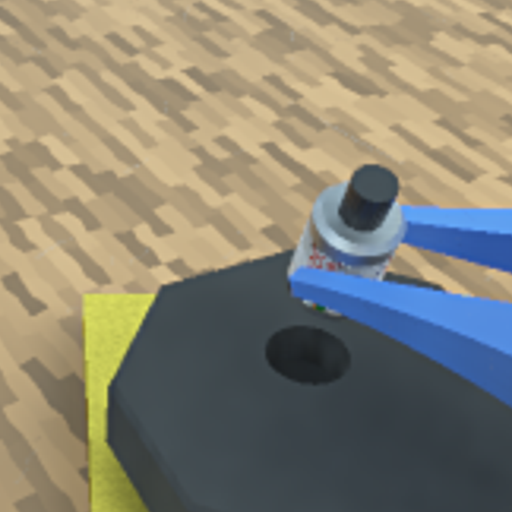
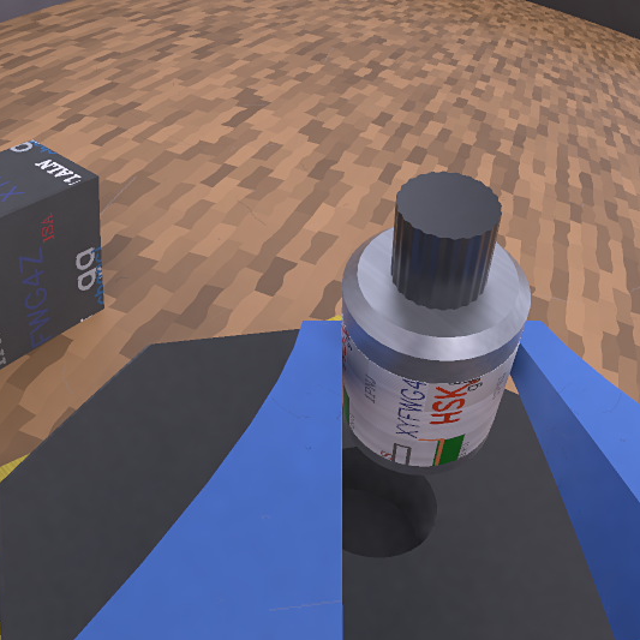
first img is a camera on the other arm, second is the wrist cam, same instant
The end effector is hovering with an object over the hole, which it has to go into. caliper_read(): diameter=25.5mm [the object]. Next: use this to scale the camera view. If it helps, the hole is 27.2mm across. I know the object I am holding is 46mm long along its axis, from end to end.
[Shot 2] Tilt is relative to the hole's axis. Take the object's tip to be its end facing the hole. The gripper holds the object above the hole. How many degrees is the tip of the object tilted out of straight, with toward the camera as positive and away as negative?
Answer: -14°
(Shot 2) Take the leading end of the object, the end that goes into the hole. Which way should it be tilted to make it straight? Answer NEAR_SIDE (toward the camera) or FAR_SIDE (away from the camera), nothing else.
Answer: NEAR_SIDE
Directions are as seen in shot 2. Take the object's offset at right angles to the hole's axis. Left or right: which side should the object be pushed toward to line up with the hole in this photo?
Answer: left
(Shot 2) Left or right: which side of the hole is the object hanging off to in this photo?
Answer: right
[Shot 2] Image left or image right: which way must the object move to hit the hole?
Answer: Image left
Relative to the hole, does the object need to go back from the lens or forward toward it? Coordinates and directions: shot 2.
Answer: Forward toward the lens, 1.3 mm.
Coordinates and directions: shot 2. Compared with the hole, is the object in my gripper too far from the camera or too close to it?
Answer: It's too far from the camera.
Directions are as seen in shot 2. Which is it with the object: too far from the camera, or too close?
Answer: Too far from the camera, 1.3 mm.
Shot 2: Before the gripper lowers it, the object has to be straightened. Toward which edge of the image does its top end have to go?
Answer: Right
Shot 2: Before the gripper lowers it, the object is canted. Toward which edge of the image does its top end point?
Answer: Left
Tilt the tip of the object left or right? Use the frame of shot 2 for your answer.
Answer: Left
